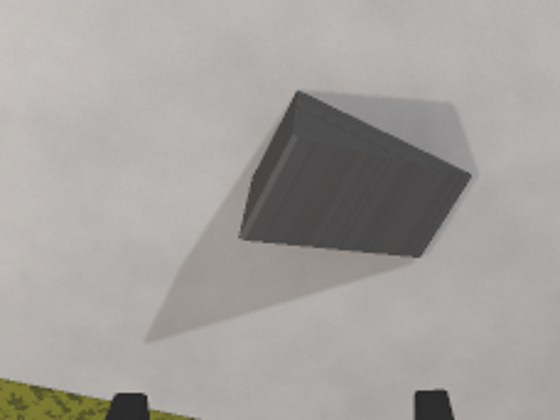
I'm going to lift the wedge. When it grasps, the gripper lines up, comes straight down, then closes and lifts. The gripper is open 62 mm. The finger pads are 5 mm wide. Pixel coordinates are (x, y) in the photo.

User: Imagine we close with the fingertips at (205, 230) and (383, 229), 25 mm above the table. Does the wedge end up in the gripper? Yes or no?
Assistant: No
